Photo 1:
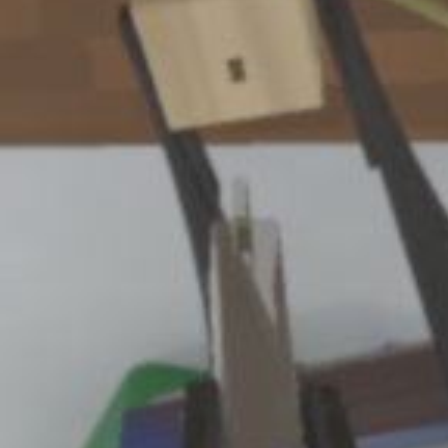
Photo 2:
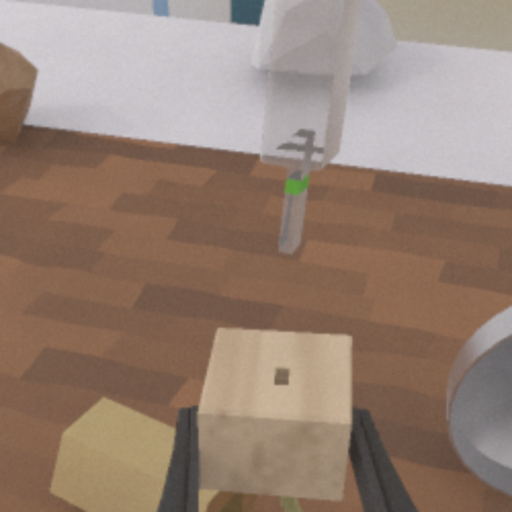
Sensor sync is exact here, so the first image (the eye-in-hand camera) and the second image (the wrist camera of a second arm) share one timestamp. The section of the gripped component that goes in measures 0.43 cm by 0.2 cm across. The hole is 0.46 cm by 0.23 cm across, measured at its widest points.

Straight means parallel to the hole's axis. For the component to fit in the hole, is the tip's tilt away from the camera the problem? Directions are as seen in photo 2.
No

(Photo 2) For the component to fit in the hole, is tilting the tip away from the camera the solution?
Yes

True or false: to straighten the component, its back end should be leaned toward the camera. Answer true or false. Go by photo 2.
true

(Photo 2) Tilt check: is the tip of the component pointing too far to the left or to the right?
left

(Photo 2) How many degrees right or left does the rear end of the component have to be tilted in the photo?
4° left.

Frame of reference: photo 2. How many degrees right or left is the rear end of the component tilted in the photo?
4° right.
